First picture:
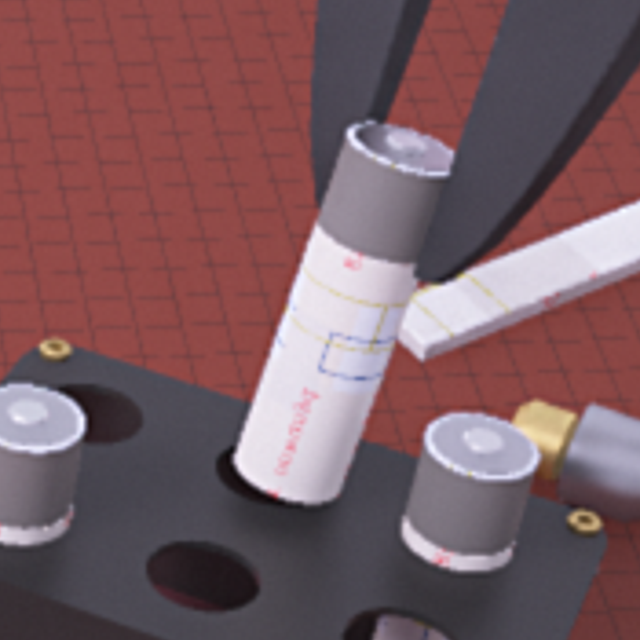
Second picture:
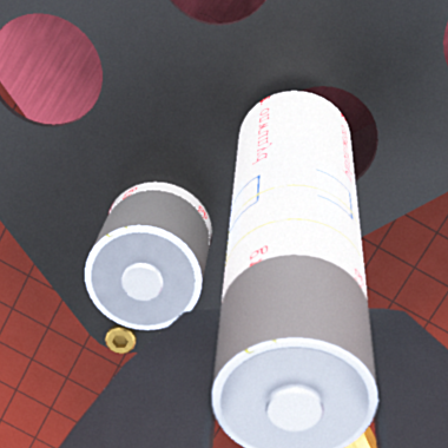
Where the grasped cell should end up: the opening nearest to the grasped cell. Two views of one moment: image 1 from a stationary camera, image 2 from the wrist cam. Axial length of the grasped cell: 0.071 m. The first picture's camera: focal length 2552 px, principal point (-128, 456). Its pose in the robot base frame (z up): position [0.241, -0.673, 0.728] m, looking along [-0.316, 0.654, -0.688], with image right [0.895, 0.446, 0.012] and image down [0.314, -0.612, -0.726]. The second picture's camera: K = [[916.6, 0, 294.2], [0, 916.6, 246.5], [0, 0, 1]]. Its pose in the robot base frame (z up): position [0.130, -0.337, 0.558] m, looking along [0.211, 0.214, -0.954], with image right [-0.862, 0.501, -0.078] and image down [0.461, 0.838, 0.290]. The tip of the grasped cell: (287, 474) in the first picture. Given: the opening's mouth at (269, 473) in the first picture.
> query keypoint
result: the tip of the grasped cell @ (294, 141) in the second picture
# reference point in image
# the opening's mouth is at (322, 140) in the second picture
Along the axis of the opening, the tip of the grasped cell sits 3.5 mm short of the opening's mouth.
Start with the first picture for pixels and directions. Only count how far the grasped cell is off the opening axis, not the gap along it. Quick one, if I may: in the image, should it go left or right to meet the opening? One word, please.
left

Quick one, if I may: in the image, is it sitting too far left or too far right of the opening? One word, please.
right

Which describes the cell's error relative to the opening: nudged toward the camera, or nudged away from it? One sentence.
It's nudged toward the camera.

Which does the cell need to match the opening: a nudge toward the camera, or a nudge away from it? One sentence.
It needs a nudge away from the camera.

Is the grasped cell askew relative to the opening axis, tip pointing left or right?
Left

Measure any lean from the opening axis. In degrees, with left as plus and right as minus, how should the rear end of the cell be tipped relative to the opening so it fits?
+7°

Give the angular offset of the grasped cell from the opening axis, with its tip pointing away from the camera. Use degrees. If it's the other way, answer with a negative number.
-7

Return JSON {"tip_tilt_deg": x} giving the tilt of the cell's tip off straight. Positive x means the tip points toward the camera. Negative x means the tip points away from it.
{"tip_tilt_deg": 7}
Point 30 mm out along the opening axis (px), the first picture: (296, 345)
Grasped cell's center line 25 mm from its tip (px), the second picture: (294, 212)
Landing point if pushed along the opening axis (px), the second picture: (294, 135)
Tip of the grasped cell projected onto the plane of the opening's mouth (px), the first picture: (283, 489)
